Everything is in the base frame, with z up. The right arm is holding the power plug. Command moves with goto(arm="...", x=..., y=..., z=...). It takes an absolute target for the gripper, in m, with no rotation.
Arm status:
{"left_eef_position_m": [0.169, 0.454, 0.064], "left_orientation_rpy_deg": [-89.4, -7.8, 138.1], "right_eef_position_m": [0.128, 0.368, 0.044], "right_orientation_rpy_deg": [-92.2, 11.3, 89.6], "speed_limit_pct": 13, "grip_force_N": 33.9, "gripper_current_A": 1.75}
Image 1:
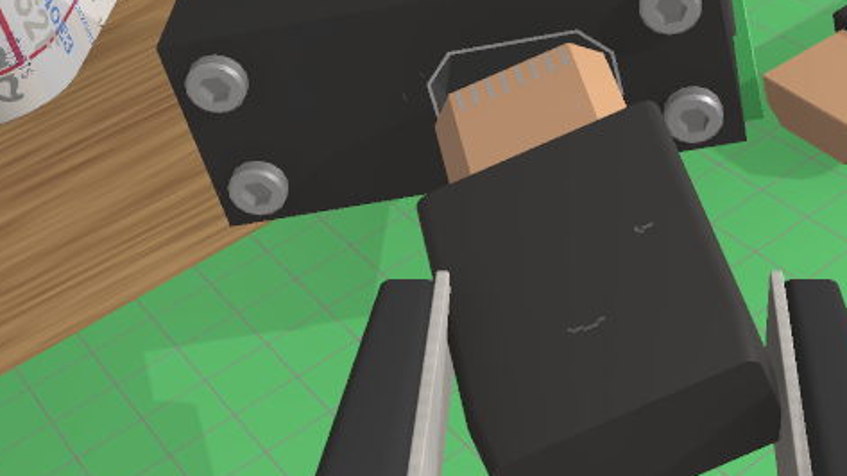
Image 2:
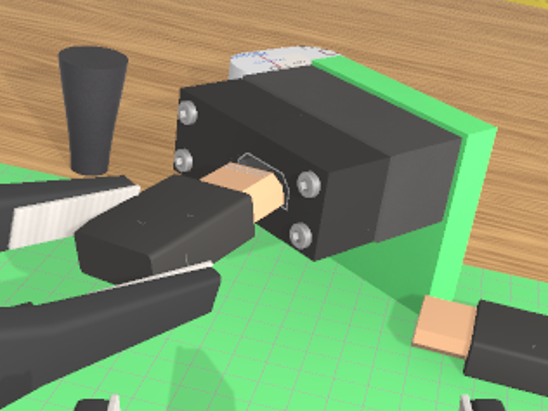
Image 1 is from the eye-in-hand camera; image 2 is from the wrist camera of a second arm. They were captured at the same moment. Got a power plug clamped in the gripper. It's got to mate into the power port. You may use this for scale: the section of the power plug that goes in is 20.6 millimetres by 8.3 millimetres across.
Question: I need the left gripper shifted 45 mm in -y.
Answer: goto(arm="left", x=0.169, y=0.409, z=0.064)
